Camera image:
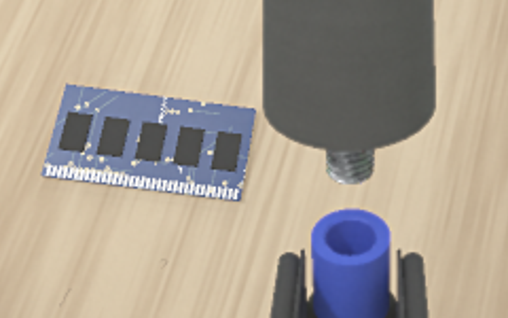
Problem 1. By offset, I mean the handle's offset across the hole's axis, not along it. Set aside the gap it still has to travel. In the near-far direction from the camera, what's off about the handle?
It's too far from the camera.

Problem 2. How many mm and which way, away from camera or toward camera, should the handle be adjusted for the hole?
2.2 mm toward the camera.
